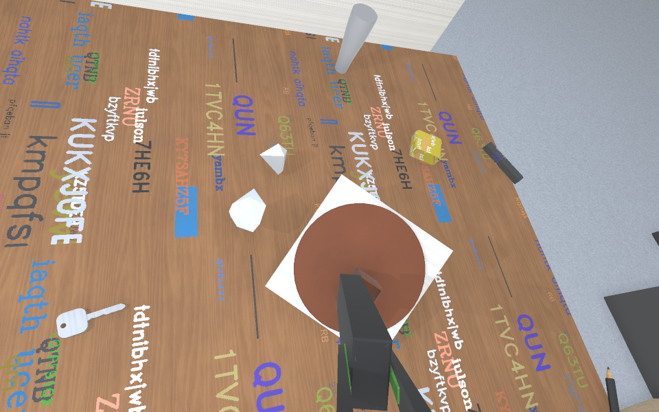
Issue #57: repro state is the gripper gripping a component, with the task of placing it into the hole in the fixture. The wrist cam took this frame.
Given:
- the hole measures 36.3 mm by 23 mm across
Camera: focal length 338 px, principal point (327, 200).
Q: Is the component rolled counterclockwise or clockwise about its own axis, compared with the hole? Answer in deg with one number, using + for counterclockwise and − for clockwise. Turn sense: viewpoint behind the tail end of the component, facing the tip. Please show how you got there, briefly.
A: Across its tip, its midline runs from (339, 291) to (357, 293)
Matched to the hole, that would run from (341, 287) to (356, 297)
So it's rolled about 30° counterclockwise
Answer: 30

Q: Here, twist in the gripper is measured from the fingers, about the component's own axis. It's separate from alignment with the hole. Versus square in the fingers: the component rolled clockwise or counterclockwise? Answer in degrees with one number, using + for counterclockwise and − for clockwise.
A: -4

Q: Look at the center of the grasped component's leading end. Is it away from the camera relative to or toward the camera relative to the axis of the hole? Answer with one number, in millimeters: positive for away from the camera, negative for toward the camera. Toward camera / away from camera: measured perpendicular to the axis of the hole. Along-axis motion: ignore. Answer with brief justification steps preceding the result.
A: Tip at (348, 292), hole at (359, 300)
Gap along the axis ≈ 30.0 mm
Pushed straight in, it lands at (346, 283)
Its miss has a component of 19.6 px toward the camera
Scale that way ≈ 1.1 px/mm
Offset = 19.6 / 1.1 = 17.8 mm
Answer: -17.8

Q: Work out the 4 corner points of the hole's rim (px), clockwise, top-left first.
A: (360, 276), (381, 290), (358, 323), (337, 309)

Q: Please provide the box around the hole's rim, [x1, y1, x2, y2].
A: [337, 276, 381, 323]

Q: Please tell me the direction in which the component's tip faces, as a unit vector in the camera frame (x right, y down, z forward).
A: [-0.01, 0.01, 1.00]

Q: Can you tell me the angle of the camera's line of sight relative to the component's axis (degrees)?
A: 15°

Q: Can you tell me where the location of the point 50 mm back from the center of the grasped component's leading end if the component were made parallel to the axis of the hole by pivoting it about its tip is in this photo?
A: (353, 312)
